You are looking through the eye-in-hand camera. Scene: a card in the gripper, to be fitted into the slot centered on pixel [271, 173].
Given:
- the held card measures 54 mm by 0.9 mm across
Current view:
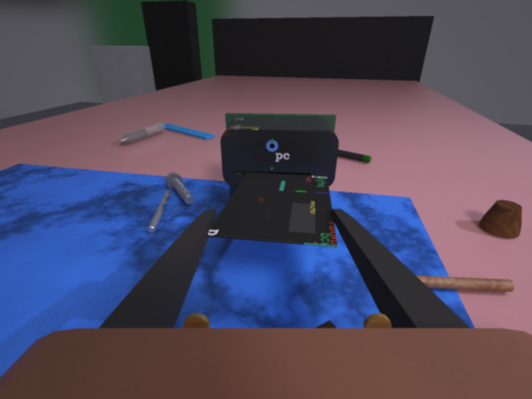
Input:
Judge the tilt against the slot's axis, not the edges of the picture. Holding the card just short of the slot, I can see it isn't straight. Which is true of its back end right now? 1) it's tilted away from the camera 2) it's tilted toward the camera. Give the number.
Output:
2

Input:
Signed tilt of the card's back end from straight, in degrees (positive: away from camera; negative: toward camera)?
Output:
-4°

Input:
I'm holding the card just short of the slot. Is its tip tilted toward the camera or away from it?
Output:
Away from the camera.

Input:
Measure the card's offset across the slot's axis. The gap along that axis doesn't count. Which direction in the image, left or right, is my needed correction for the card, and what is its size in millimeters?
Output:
Left, 10 mm

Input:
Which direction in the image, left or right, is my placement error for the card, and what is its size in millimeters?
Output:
Right, 10 mm

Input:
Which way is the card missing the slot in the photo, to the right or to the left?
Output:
It's missing it to the right.

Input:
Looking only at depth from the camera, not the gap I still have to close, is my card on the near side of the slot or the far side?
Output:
It's on the near side.

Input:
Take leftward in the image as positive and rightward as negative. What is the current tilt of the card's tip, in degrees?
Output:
-5°

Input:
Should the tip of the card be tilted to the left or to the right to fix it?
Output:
The tip should be tilted to the left.

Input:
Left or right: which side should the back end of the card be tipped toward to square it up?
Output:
Right
